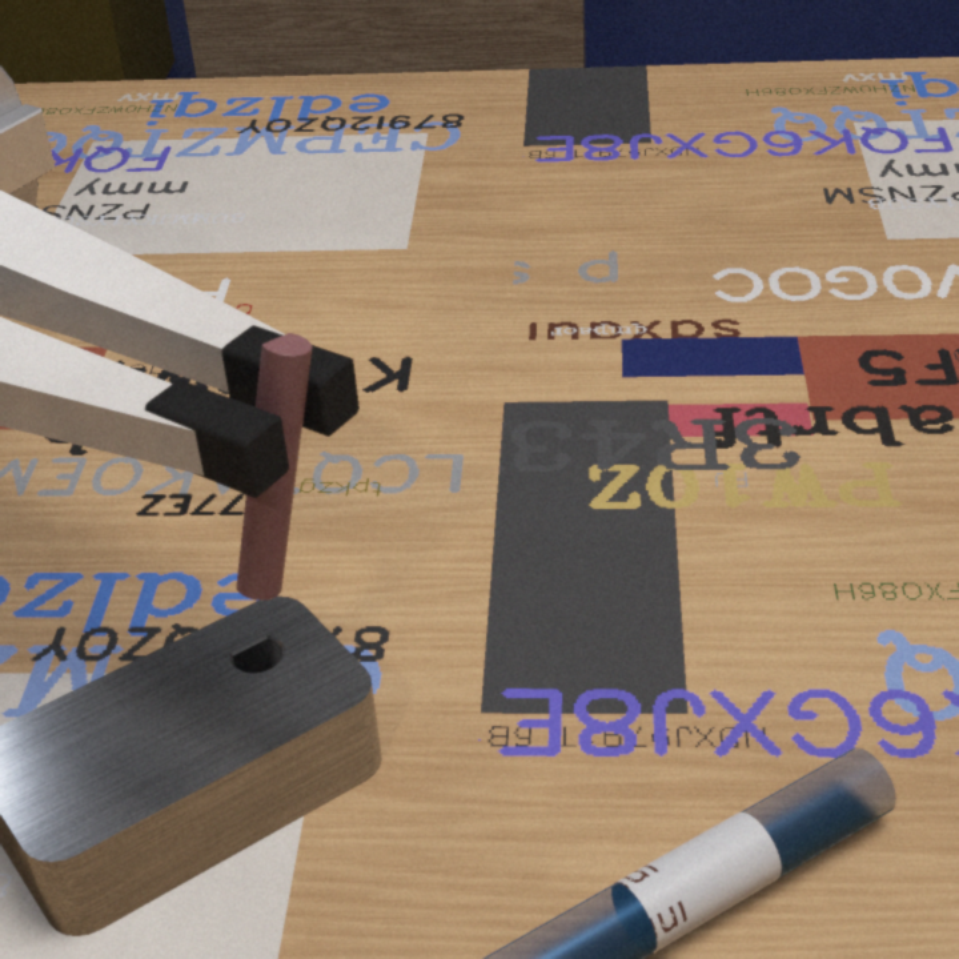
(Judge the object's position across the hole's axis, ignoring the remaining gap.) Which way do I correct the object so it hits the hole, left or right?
left

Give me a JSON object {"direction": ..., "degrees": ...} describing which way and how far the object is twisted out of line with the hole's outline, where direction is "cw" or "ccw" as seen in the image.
{"direction": "ccw", "degrees": 21}

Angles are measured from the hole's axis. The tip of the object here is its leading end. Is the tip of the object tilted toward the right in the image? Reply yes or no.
no

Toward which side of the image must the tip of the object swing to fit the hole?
Right

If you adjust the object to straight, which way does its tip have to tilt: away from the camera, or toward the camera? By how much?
Away from the camera, 4 degrees

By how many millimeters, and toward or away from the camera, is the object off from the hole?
6 mm toward the camera.

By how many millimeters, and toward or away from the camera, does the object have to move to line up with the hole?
6 mm away from the camera.
